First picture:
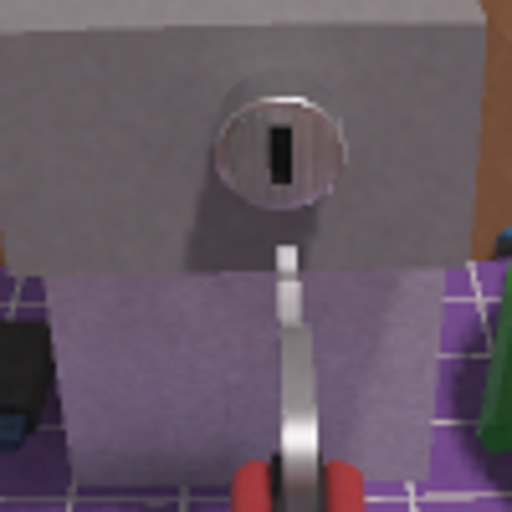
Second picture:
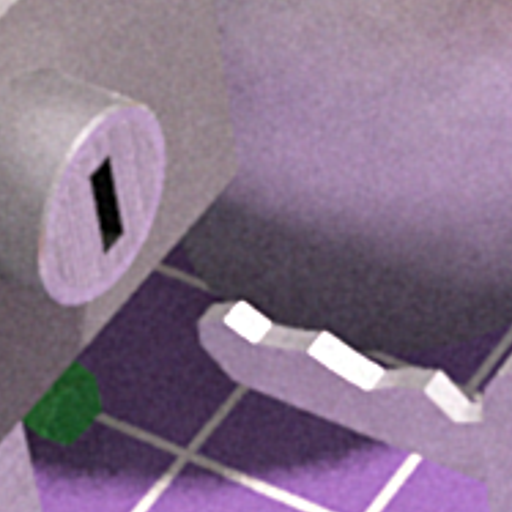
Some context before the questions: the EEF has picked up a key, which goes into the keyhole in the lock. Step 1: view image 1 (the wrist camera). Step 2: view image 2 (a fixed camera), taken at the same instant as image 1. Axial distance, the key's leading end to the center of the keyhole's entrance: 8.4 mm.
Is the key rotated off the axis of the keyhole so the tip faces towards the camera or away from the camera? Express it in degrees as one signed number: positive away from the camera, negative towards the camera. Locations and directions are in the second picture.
0

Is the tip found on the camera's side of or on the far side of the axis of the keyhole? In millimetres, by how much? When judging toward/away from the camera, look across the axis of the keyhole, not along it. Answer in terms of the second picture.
9 mm to the far side

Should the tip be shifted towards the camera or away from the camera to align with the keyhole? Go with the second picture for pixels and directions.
Towards
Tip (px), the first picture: (286, 254)
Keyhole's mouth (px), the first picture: (280, 156)
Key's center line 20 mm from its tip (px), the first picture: (290, 343)
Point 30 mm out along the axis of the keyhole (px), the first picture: (285, 277)
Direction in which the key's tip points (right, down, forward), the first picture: [-0.01, -0.55, 0.83]
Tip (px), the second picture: (207, 323)
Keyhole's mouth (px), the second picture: (106, 205)
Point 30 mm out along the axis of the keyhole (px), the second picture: (410, 324)
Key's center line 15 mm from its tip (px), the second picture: (356, 383)
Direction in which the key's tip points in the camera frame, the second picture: [-0.85, -0.34, 0.40]
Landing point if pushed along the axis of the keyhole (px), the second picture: (126, 291)
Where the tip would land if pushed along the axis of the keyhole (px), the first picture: (285, 222)
